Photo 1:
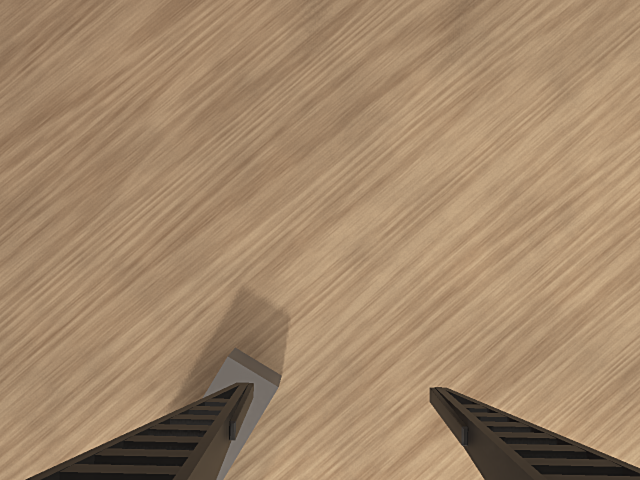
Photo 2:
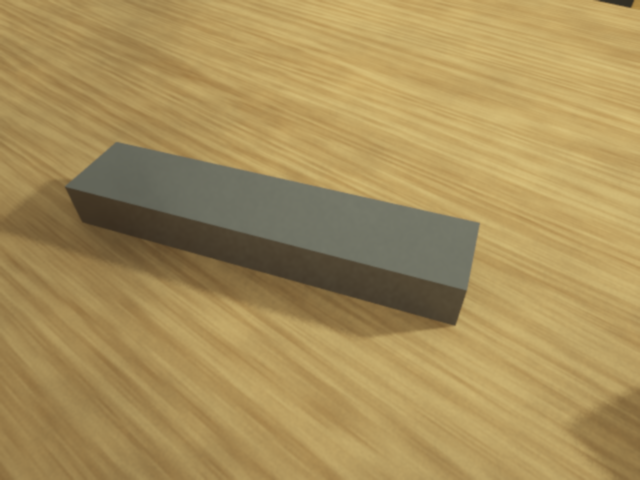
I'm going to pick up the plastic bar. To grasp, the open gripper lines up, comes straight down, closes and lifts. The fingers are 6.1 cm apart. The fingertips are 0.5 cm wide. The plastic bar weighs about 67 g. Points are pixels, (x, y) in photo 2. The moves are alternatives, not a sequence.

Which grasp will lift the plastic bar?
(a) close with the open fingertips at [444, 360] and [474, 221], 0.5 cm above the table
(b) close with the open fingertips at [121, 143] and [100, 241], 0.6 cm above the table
(a)

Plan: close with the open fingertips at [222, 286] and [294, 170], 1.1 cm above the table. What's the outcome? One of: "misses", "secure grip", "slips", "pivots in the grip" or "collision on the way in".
secure grip

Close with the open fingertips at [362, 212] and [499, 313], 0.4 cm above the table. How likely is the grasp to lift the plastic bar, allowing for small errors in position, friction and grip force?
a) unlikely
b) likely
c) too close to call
a
